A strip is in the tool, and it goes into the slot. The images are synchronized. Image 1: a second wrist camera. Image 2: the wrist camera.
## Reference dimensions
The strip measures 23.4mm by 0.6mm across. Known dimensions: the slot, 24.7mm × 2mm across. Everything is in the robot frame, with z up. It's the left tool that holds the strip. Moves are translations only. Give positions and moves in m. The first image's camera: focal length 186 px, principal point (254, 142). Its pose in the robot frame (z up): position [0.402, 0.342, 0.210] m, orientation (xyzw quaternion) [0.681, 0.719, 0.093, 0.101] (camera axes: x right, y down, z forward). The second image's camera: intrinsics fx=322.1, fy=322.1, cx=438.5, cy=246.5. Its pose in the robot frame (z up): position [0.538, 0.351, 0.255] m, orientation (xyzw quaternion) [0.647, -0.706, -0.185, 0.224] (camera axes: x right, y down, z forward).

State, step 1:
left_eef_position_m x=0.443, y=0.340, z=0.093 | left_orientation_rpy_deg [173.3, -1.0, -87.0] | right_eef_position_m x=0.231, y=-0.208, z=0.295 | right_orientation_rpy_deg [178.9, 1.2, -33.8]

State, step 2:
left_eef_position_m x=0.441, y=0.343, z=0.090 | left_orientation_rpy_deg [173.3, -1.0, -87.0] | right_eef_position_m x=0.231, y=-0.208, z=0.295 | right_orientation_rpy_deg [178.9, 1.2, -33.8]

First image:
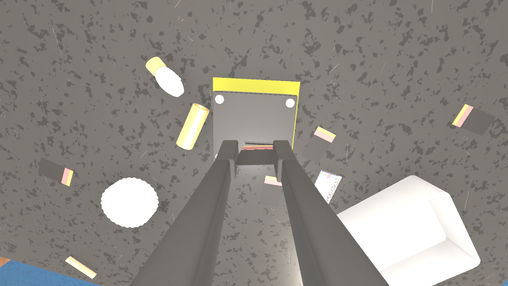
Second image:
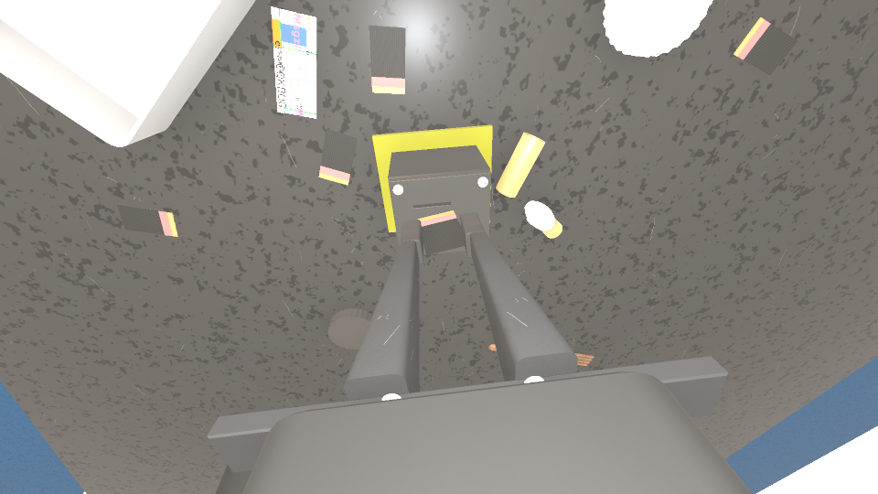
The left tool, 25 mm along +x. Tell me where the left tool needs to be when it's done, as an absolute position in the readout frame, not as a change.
x=0.466, y=0.343, z=0.090
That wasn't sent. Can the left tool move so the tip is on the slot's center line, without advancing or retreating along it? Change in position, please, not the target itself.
x=0.001, y=0.001, z=0.000
